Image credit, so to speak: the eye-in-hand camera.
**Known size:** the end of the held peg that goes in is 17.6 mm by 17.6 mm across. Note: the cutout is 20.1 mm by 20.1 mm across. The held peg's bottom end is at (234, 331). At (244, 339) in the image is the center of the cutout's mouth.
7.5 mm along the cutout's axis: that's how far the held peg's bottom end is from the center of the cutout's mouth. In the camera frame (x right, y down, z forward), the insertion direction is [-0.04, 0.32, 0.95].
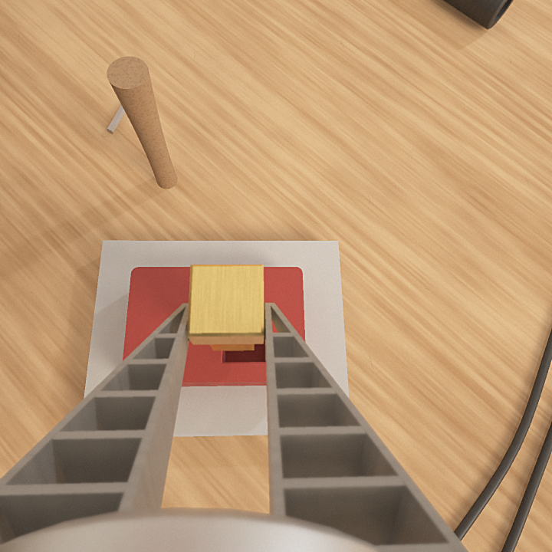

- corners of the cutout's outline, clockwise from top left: (223, 318), (266, 318), (266, 361), (222, 362)
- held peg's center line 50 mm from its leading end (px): (226, 300)
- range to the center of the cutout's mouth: 20.2 cm
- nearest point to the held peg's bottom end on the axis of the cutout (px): (244, 336)
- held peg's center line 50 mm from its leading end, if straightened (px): (226, 300)
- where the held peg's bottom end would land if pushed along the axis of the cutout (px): (234, 334)
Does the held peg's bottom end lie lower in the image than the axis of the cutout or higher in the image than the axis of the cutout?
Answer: higher
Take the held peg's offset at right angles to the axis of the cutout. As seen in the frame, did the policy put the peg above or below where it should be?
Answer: Above
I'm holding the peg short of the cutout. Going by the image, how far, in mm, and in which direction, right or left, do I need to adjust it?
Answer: 4.6 mm, right
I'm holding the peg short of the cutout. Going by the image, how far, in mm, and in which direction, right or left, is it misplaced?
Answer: 4.6 mm, left
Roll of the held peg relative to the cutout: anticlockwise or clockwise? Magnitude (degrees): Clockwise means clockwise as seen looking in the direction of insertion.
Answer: 0°
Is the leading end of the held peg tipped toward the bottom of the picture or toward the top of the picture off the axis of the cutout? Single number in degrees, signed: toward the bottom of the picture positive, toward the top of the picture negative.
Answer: 0
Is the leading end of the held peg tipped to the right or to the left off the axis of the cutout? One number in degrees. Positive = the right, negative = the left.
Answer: 0
